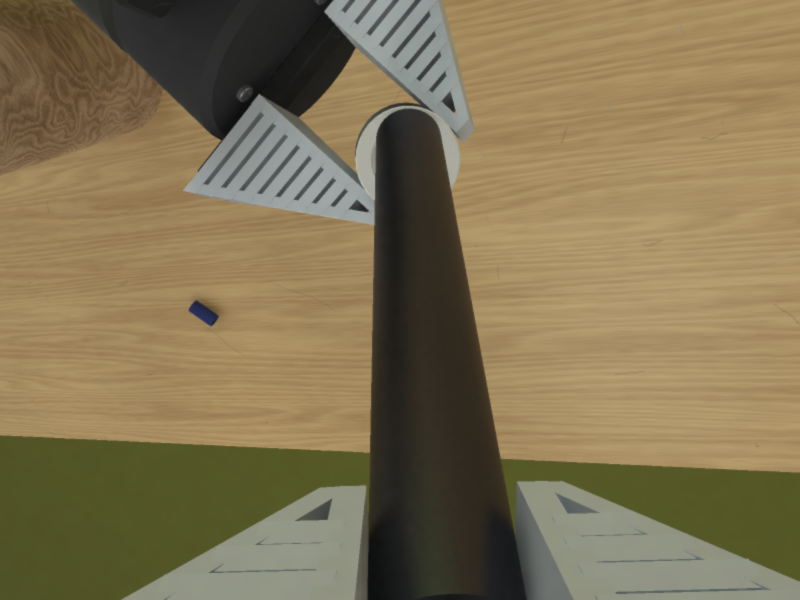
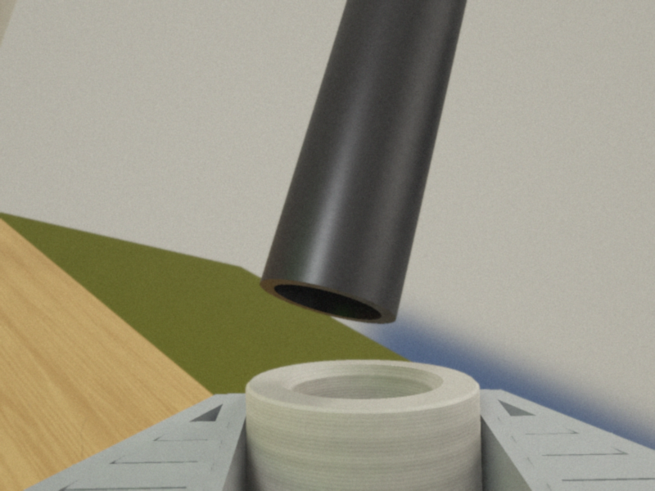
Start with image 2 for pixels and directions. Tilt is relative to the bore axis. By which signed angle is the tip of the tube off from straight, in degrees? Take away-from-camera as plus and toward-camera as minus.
-16°
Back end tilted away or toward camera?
away
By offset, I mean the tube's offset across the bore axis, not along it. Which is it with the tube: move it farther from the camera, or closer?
Move it farther from the camera, 3.9 mm.
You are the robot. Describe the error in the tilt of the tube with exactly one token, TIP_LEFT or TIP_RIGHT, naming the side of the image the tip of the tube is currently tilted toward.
TIP_LEFT
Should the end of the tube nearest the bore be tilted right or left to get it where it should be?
right
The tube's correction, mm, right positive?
3.9 mm
